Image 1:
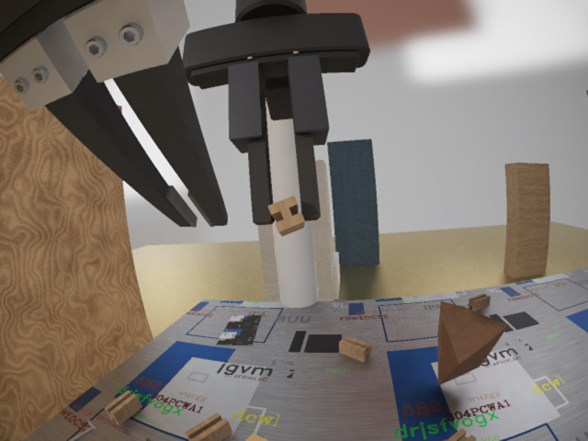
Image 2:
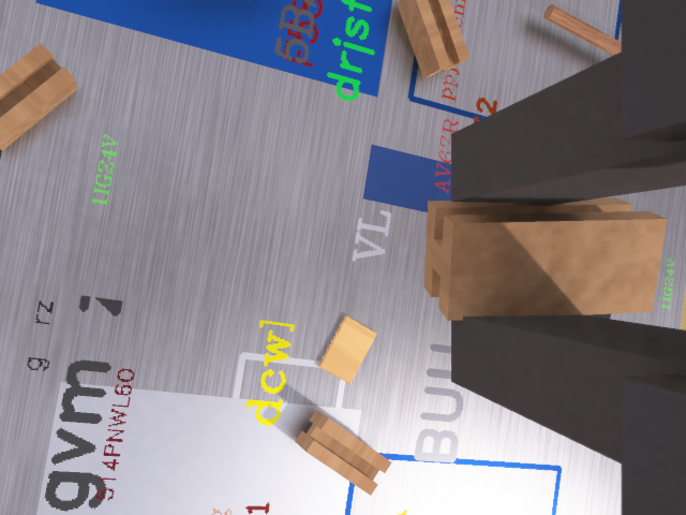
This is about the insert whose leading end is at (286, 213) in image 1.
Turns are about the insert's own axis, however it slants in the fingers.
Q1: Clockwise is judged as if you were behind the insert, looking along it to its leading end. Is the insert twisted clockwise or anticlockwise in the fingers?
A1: Clockwise

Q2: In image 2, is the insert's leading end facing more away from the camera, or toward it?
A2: Away

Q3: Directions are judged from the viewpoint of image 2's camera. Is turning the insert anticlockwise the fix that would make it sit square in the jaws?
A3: Yes

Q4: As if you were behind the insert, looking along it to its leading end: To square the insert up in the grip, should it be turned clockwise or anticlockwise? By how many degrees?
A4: Anticlockwise, 17.4°
